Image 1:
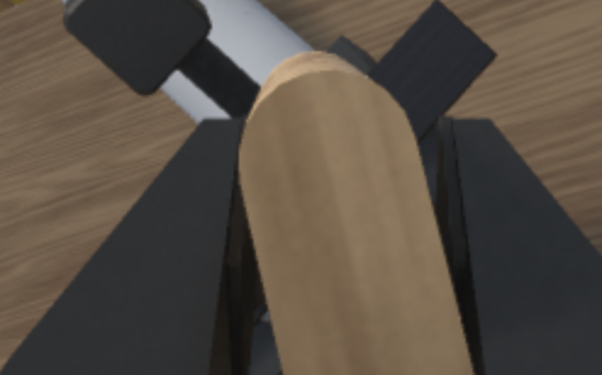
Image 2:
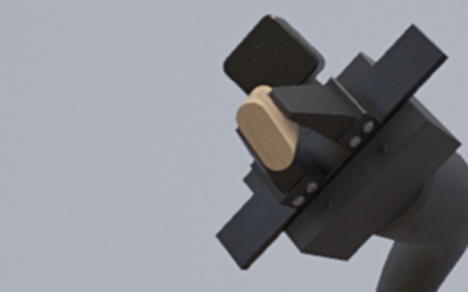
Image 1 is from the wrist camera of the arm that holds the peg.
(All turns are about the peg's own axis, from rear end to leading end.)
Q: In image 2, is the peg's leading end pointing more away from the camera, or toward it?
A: Toward
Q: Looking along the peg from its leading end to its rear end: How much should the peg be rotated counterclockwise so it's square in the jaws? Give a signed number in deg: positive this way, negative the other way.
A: 14
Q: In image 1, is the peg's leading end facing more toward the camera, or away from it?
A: Away
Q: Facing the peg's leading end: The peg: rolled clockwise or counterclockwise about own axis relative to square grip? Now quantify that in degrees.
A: 14 deg clockwise
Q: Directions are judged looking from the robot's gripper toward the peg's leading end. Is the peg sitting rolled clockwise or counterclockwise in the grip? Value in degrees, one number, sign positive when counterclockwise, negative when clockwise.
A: 14
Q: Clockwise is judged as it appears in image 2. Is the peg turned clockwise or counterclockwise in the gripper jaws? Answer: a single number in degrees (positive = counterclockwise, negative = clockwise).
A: -14
